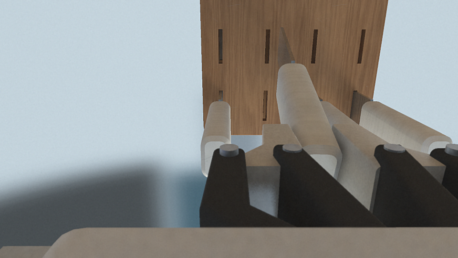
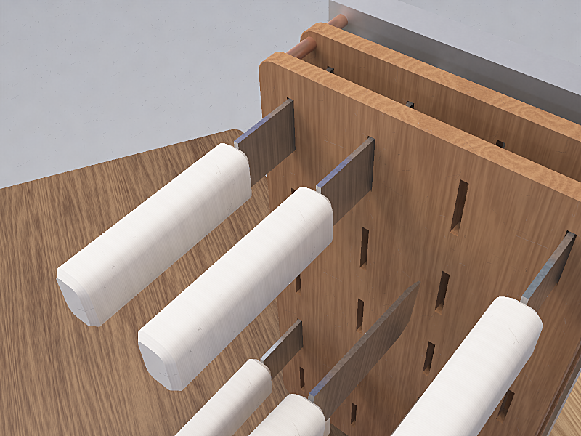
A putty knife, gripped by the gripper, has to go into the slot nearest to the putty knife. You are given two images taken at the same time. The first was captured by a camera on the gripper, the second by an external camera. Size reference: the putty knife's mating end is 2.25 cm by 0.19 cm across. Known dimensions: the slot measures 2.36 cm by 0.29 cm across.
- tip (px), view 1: (279,41)
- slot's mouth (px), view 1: (267,46)
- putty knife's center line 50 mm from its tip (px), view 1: (286,68)
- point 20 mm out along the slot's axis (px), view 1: (271,48)
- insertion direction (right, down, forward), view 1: [0.00, -0.32, 0.95]
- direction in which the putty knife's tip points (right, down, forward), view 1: [0.06, -0.54, 0.84]
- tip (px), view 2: (414,301)
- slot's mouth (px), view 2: (441,293)
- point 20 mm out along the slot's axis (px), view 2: (410,331)
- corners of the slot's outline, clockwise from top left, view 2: (442,270), (449,274), (441,315), (434,311)
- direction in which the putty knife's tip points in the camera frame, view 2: [0.58, -0.42, 0.70]
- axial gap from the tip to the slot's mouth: 6 mm
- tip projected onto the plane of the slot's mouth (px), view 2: (423,290)
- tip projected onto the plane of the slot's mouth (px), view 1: (278,40)
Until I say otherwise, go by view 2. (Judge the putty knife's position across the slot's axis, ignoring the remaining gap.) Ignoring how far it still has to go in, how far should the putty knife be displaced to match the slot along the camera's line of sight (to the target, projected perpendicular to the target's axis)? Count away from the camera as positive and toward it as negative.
-6 mm
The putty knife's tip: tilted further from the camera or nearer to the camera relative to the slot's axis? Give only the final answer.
further
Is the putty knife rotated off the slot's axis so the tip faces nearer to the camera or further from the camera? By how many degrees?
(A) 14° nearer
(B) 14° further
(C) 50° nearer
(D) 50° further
B
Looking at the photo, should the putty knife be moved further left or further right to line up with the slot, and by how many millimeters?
Further right, 6 mm
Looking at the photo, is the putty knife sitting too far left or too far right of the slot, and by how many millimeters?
Too far left, 6 mm
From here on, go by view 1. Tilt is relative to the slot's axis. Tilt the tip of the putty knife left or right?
Left
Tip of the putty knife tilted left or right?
Right
